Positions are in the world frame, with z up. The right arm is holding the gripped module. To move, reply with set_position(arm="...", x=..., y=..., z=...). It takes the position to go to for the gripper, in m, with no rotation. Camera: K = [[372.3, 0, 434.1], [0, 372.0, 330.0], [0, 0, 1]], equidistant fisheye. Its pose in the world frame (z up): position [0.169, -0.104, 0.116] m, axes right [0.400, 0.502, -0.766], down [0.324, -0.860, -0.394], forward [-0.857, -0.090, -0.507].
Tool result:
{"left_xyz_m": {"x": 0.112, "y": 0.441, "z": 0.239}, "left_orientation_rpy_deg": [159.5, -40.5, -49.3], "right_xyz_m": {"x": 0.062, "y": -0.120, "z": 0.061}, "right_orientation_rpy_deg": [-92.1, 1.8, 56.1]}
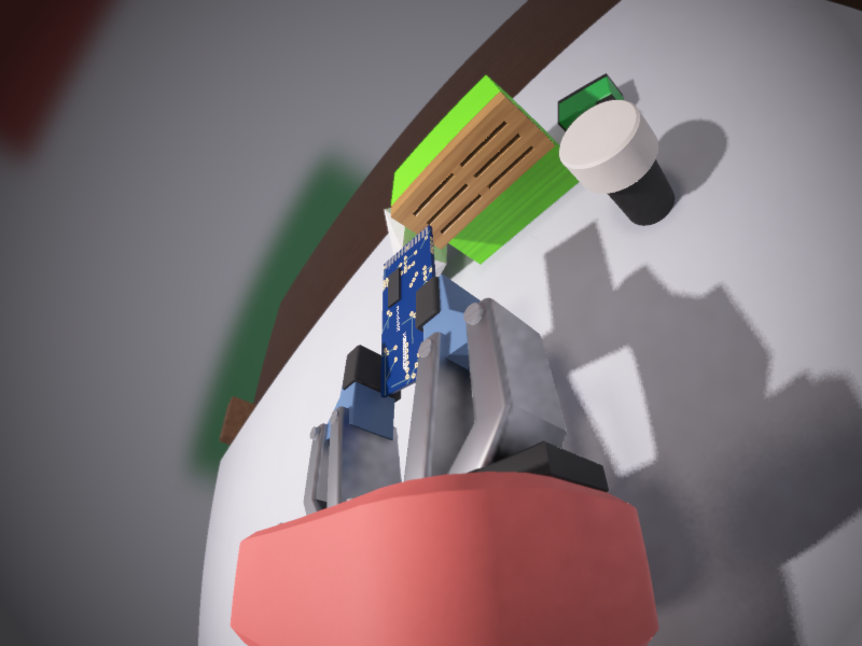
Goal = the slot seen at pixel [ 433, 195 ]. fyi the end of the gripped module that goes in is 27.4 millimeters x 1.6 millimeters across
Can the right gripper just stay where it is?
set_position(arm="right", x=0.062, y=-0.120, z=0.061)
